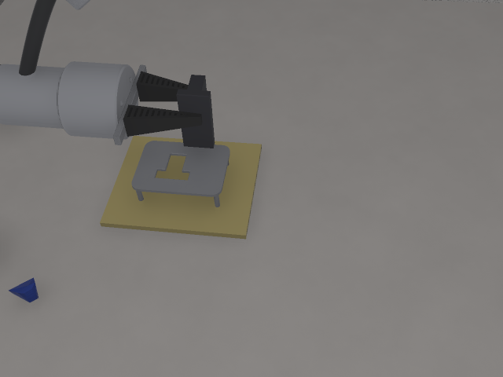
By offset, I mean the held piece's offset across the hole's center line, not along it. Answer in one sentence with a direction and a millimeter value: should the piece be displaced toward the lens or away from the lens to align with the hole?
It should be displaced 26 mm toward the lens.
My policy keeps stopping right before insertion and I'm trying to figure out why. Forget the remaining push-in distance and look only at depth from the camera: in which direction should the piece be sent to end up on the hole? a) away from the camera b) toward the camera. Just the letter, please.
b
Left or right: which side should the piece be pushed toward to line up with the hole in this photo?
left
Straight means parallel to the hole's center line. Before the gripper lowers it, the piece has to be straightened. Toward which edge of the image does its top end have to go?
Left
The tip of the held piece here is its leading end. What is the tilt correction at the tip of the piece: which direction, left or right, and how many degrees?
Right, 2.2°
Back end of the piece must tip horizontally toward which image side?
Left
